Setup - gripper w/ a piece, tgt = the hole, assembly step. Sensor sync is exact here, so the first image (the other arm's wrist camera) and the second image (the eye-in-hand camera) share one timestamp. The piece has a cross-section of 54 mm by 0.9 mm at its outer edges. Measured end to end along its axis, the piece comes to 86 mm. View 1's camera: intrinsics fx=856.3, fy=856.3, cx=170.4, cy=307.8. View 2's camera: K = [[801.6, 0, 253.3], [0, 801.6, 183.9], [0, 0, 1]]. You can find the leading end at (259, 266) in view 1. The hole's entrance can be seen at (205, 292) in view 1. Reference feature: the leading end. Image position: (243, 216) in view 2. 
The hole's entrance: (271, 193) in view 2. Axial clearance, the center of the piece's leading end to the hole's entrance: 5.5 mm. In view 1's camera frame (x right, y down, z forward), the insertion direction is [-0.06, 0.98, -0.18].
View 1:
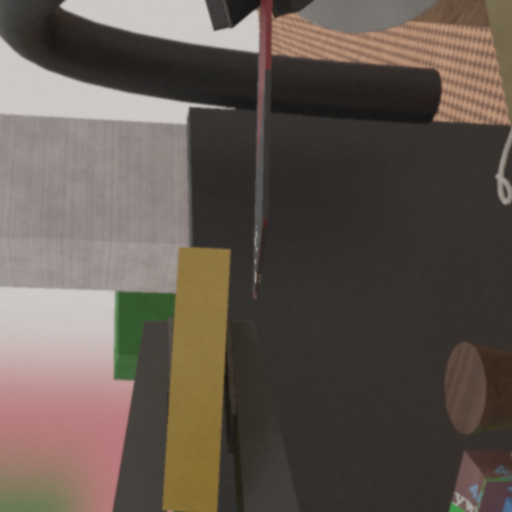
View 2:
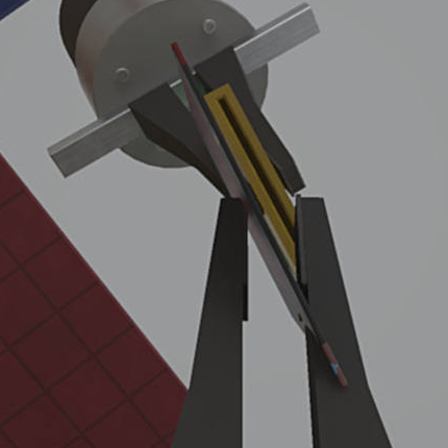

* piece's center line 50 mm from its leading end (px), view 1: (264, 7)
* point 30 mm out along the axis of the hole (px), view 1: (214, 128)
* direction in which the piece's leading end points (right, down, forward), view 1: [-0.04, 0.98, -0.20]
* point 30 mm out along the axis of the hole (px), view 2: (275, 187)
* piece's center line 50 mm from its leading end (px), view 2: (250, 215)
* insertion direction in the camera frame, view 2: [-0.01, 0.05, 1.00]
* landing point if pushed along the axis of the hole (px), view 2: (243, 217)
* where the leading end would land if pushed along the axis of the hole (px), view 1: (257, 297)

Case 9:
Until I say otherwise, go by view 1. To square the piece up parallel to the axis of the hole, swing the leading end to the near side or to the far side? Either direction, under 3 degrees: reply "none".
none

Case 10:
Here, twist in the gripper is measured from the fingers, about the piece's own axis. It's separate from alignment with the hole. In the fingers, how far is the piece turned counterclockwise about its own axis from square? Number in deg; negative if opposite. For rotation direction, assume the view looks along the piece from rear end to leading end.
26

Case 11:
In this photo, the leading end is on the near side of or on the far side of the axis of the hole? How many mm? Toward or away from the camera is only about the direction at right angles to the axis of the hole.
far side, 2 mm

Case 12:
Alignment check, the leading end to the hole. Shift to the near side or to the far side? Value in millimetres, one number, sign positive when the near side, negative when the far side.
2

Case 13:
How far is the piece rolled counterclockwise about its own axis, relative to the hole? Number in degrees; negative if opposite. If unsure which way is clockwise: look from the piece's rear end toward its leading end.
-1

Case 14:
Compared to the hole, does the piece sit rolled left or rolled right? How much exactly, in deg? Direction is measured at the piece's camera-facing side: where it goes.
left, 1 degree

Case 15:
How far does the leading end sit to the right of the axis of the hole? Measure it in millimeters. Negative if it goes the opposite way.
9

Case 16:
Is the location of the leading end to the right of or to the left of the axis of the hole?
right
